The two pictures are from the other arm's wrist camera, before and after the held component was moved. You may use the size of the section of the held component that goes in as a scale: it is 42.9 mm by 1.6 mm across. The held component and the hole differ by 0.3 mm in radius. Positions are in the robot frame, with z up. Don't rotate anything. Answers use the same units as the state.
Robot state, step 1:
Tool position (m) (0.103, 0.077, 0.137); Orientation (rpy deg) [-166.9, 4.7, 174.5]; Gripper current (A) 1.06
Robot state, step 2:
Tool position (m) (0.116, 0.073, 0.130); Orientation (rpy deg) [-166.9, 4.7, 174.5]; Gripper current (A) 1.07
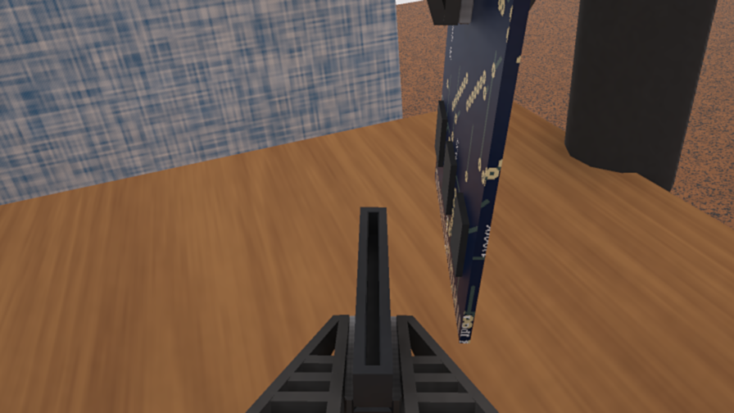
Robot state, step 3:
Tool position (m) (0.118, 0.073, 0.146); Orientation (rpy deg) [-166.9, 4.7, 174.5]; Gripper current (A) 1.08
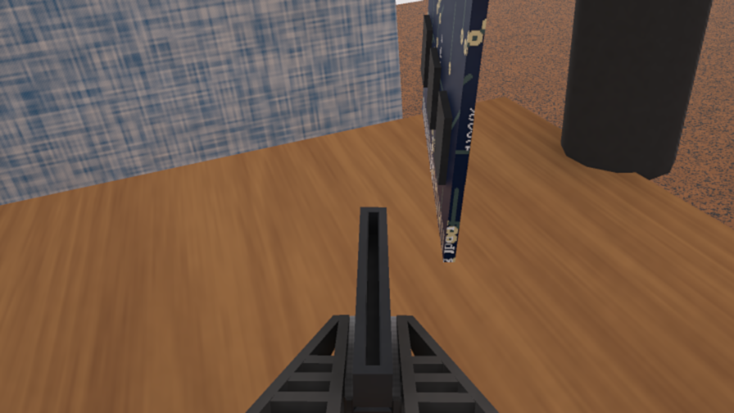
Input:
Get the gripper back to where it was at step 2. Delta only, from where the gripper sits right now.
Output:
(-0.002, 0.000, -0.016)
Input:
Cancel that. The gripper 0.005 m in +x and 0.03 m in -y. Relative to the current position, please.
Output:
(0.005, -0.030, 0.000)
